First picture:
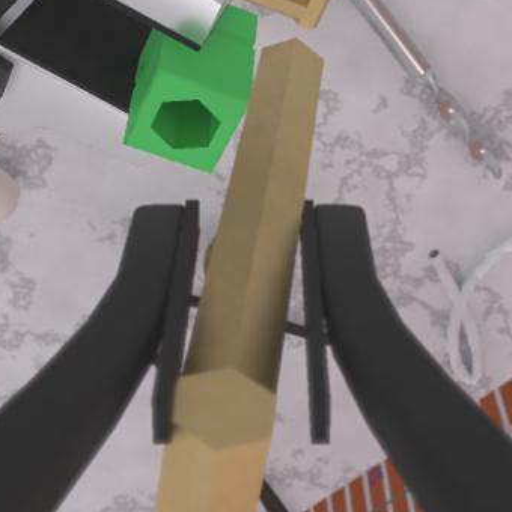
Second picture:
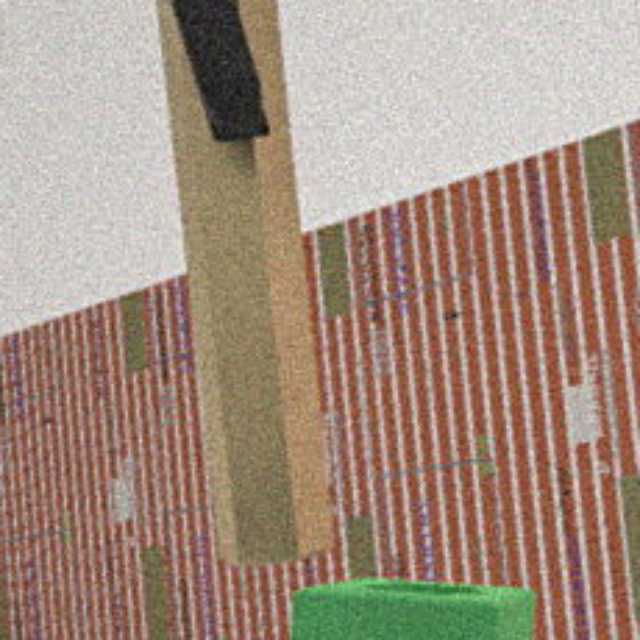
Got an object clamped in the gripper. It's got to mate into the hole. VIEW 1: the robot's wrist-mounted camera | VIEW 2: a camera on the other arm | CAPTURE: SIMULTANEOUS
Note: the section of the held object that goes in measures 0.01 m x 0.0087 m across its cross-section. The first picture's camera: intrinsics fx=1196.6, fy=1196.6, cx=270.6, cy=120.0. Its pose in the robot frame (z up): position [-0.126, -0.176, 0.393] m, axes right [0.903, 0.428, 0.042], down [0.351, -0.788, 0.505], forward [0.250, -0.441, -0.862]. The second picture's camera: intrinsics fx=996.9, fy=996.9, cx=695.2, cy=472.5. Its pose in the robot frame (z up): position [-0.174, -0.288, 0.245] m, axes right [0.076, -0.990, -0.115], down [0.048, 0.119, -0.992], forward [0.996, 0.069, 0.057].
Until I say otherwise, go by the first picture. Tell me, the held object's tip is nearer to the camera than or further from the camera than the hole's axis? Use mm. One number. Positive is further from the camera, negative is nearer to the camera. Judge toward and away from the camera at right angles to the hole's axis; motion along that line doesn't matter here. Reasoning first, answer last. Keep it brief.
The first picture: tip at [290, 67], hole at [185, 124]
The second picture: tip at [278, 558], hole at [425, 588]
Let g be the gap along the axis, d the offset away from the first picture's camera, and s the offset to the right in the first picture
s ≈ 14.1 mm
In the first picture it looks -9.9 mm out along the axis: 0.65 g + 0.76 d - 0.05 s = -9.9
In the second picture it looks 2.2 mm out along the axis: 1.0 g + 0.09 s = 2.2
Solving: g = 0.9 mm, d = -12.9 mm
So: -12.9
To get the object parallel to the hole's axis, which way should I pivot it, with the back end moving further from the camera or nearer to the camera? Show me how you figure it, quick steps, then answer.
Tip at [290, 67]
50 mm back along its center line: [247, 288]
If it were straight, that would be at [279, 351]
The difference has a component of 53.2 px nearer to the camera
At about 6.34 px/mm, that's 53.2 / 6.34 = 8.4 mm
Its back end leans asin(8.4 / 50) = 10° that way, so its tip points further from the camera
So: further
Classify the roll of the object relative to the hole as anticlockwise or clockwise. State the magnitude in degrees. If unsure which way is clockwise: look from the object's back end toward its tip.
anticlockwise, 15 degrees
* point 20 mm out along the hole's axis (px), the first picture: [171, 221]
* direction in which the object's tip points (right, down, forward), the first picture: [0.10, -0.49, 0.86]
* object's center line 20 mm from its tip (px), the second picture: [254, 341]
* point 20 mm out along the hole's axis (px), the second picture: [443, 348]
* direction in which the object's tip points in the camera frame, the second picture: [0.07, 0.99, 0.08]
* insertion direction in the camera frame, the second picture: [-0.07, 1.00, -0.04]
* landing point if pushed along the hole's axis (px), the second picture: [277, 569]
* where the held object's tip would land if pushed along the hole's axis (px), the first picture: [290, 62]
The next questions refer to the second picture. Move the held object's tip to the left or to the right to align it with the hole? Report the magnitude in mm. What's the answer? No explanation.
right, 12.3 mm
